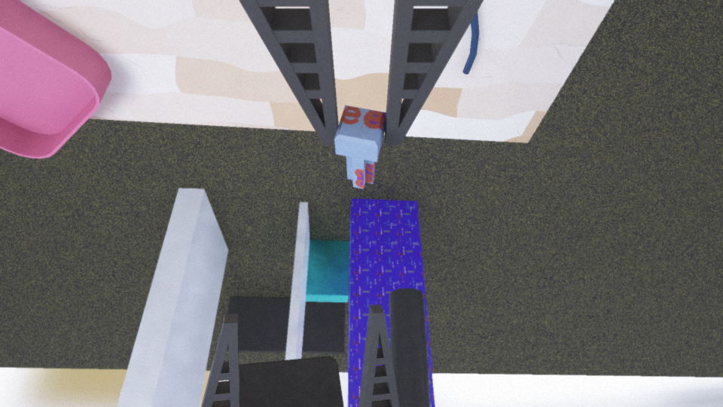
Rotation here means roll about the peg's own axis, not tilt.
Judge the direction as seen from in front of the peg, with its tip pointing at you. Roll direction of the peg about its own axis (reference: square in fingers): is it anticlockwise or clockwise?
Anticlockwise

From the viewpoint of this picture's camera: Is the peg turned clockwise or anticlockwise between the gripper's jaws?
Clockwise

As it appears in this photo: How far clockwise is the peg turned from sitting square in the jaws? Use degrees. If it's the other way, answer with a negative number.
13
